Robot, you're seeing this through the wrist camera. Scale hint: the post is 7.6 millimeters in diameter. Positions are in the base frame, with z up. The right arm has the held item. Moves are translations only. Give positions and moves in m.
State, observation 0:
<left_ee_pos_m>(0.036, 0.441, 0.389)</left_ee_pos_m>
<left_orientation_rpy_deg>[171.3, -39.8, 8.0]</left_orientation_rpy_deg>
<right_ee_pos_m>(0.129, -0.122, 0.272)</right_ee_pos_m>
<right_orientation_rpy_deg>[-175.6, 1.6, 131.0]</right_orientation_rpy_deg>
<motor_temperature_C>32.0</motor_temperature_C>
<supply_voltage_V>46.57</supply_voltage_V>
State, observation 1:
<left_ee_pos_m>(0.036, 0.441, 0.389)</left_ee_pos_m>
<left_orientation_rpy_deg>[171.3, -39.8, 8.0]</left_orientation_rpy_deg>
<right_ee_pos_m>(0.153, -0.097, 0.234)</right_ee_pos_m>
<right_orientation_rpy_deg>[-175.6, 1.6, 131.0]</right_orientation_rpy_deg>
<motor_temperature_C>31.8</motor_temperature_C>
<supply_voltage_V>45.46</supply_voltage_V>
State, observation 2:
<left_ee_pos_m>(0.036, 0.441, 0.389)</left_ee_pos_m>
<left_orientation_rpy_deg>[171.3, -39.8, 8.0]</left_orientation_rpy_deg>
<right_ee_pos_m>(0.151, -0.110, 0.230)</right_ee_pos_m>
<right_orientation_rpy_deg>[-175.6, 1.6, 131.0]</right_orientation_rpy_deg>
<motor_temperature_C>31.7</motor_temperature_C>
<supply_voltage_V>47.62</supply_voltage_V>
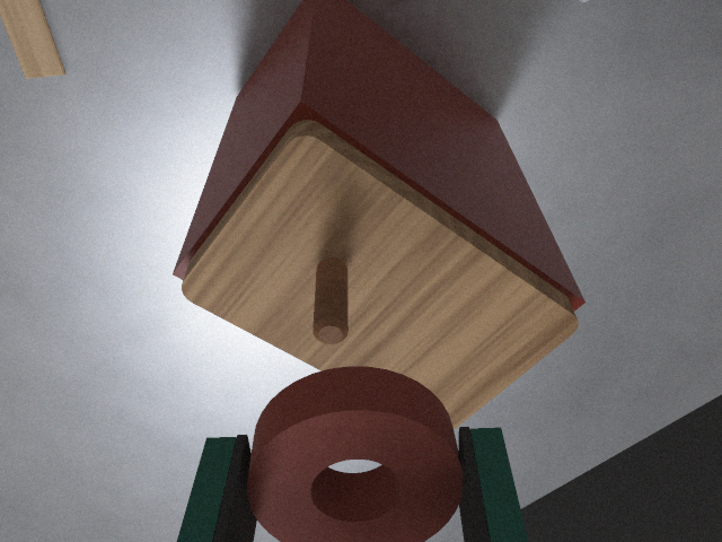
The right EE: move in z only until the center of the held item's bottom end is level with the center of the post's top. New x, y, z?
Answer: (0.151, -0.110, 0.202)
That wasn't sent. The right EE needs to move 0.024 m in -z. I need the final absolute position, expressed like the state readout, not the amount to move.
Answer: (0.151, -0.110, 0.206)
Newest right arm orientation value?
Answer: [-175.6, 1.6, 131.0]
